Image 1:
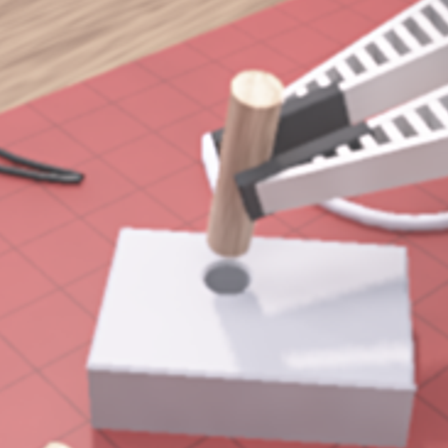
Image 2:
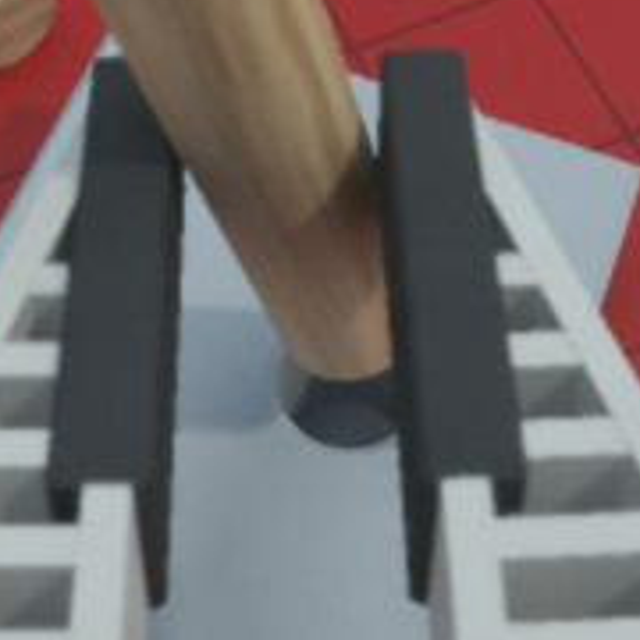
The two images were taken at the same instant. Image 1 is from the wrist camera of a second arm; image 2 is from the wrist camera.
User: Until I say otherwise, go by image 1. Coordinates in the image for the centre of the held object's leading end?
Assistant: [228, 240]
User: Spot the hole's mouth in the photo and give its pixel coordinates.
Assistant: [227, 277]
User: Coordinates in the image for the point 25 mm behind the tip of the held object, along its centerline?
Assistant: [240, 177]
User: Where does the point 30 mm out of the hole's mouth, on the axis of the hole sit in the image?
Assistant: [229, 190]
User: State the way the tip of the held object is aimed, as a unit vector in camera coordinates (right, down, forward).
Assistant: [-0.17, 0.67, 0.73]
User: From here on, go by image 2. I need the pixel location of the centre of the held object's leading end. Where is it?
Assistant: [350, 311]
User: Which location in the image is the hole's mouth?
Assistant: [349, 377]
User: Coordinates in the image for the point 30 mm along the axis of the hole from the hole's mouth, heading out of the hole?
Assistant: [360, 207]
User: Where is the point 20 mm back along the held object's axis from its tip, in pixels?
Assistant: [300, 199]
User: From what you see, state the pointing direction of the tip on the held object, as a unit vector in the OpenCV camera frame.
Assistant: [0.27, 0.48, 0.83]
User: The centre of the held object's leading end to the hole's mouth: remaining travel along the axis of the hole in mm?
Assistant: 13.2 mm
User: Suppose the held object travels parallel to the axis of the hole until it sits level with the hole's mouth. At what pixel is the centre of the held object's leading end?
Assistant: [345, 377]
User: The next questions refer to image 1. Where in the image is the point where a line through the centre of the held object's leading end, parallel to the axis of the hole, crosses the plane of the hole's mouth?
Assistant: [227, 277]
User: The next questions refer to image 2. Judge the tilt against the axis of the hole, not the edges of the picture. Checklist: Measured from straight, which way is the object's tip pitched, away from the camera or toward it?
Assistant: The tip is pitched 3.6° away from the camera.
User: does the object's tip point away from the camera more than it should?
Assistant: yes
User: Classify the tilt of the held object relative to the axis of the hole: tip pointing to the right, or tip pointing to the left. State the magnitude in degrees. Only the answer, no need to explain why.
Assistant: 11.6° right
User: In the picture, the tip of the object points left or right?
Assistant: right
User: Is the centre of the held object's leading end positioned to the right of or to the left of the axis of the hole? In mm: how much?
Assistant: 0.3 mm left
